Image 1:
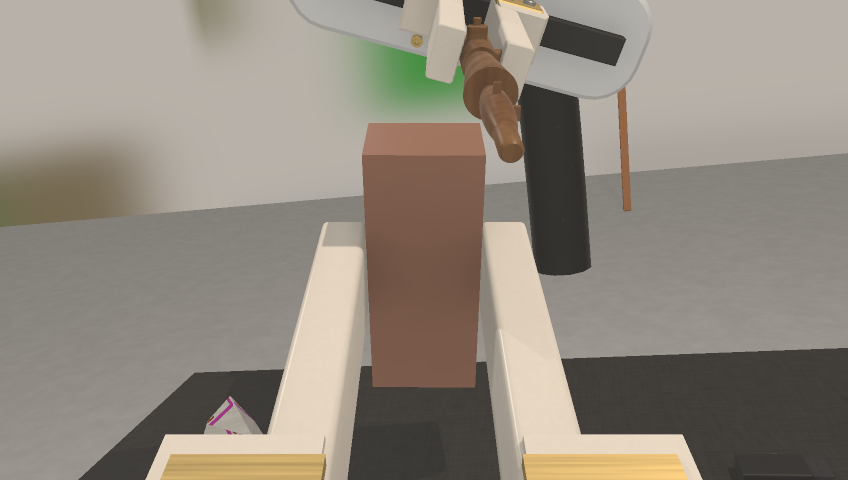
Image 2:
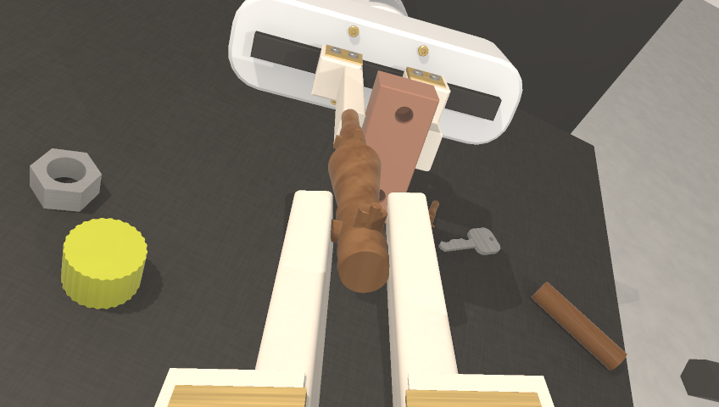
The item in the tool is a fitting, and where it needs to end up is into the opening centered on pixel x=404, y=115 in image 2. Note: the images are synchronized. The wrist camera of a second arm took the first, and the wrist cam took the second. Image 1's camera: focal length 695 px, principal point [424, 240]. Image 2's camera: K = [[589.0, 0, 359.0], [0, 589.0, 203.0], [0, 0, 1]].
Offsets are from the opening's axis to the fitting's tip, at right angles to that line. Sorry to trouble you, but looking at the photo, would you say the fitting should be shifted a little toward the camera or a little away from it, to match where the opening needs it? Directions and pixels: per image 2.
away
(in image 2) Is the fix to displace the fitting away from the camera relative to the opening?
Yes
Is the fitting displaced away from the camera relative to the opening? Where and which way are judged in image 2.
No
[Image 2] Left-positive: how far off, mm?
17.7 mm
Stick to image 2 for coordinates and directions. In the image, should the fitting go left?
No
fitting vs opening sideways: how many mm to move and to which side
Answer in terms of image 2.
17.7 mm, right
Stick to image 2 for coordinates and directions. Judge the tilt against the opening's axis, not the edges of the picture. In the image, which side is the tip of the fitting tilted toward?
Left
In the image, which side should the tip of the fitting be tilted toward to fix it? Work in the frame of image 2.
Right
